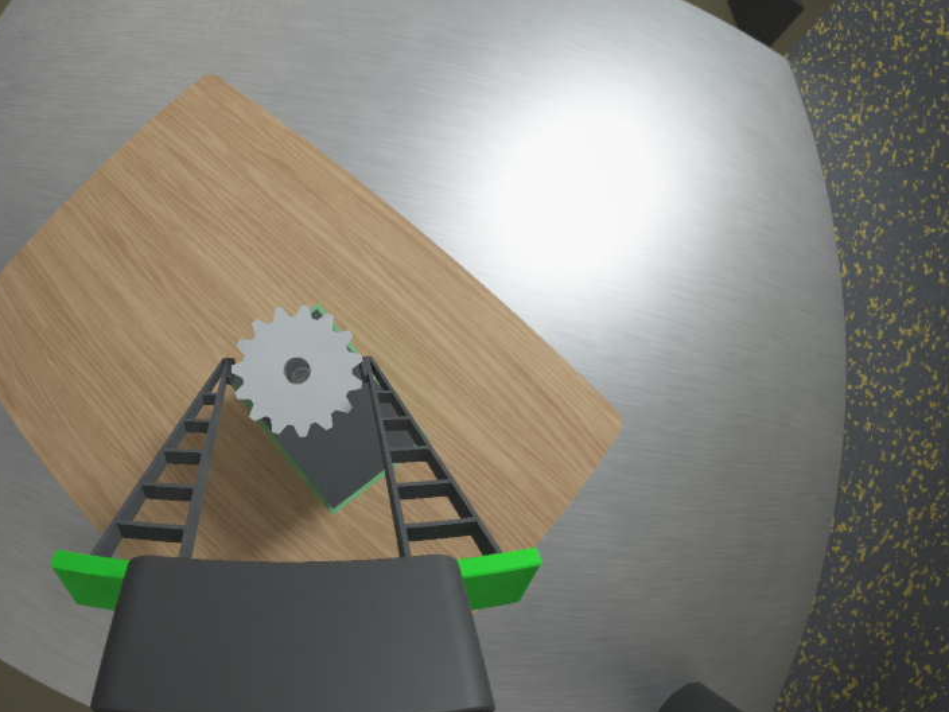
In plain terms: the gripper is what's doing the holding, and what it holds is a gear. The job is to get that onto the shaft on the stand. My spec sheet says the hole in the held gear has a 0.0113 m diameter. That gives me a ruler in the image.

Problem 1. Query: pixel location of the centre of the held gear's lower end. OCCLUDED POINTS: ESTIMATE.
(298, 372)
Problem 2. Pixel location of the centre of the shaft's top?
(302, 378)
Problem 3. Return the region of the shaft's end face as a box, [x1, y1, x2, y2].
[293, 369, 311, 386]
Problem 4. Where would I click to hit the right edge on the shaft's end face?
(311, 378)
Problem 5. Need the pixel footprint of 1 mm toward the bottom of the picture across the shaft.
2.1
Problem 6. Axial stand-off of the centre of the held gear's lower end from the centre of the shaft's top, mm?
Can't tell exactly when looking along the axis: probably 0 to 14 mm. A look from the side would help.
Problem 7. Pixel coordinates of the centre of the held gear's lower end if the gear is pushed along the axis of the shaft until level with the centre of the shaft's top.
(299, 374)
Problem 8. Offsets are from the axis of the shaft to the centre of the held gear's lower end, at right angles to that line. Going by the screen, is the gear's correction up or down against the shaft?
The correction is down on the screen.
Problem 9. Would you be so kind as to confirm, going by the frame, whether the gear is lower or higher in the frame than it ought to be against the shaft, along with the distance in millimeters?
Higher, 1.6 mm
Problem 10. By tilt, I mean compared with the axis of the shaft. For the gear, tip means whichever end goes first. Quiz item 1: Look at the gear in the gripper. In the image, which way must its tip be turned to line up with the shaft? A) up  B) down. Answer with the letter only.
B
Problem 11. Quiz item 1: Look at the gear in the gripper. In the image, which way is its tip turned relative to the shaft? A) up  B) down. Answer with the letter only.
A
